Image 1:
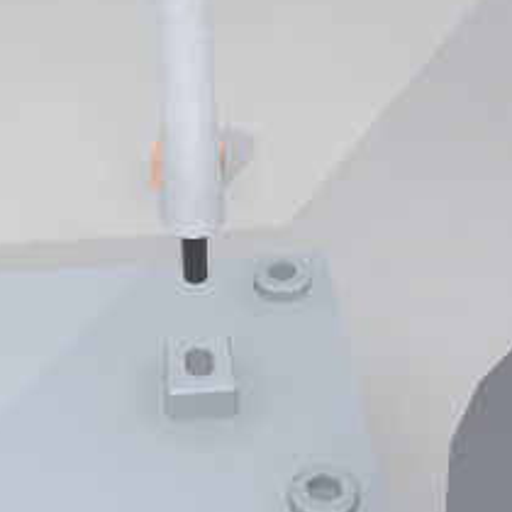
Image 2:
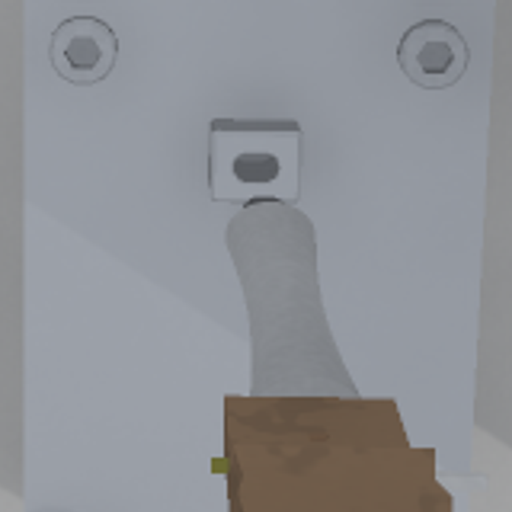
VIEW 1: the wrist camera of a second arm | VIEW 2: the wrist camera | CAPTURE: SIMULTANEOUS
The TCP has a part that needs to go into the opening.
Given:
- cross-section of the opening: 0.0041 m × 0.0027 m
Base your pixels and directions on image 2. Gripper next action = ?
It's lined up and straight, so push it straight in.
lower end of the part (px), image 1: (195, 271)
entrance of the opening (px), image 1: (199, 360)
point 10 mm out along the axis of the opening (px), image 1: (195, 277)
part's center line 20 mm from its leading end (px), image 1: (185, 64)
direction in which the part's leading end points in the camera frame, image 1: [0.02, 0.70, 0.71]
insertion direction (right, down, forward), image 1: [0.02, 0.70, 0.71]
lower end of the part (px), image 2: (264, 209)
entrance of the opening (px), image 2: (256, 168)
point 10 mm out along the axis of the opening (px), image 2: (264, 206)
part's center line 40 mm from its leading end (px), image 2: (314, 451)
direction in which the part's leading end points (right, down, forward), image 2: [0.02, -0.18, 0.98]
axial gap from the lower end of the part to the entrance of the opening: 11 mm
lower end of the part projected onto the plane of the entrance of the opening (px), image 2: (256, 168)
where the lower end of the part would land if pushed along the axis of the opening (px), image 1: (199, 360)
